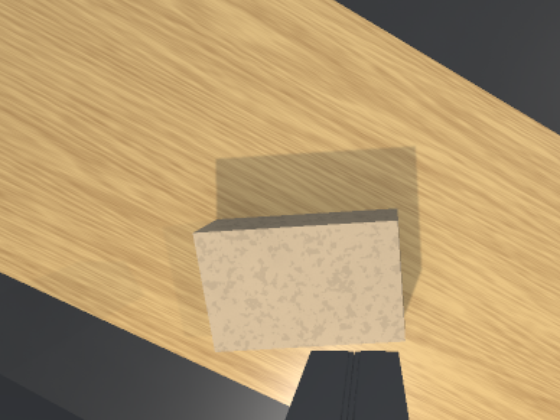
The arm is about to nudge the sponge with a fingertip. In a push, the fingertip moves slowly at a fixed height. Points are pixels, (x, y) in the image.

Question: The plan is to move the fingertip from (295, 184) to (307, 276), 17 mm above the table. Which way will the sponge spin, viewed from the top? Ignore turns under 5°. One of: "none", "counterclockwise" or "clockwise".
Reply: none
